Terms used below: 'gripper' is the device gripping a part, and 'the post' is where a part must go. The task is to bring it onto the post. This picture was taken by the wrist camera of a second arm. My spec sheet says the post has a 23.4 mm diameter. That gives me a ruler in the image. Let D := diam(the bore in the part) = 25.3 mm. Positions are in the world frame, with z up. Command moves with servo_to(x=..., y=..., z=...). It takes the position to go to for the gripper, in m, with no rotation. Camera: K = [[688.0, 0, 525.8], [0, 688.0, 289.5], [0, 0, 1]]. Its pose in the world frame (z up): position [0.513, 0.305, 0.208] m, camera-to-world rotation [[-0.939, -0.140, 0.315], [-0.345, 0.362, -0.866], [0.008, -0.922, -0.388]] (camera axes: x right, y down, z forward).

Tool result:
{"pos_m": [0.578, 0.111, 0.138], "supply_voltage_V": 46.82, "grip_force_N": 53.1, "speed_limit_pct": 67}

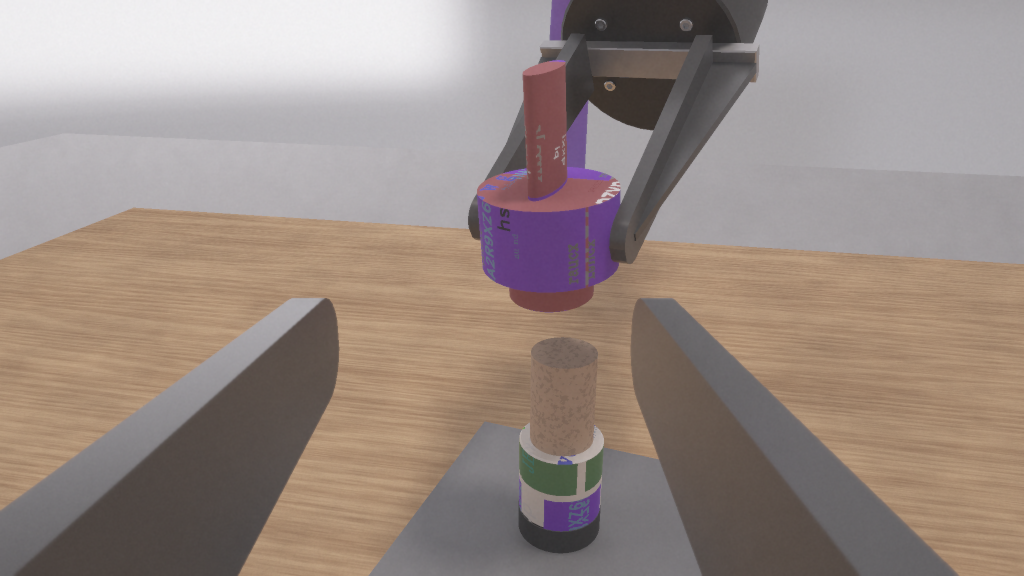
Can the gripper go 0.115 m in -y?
servo_to(x=0.578, y=-0.004, z=0.138)

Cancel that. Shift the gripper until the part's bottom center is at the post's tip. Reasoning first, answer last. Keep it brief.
Now at [0.578, 0.111, 0.138]
Move by [-0.004, -0.005, -0.024]
x: 0.578 - 0.004 = 0.574
y: 0.111 - 0.005 = 0.106
z: 0.138 - 0.024 = 0.114
So: servo_to(x=0.574, y=0.106, z=0.114)
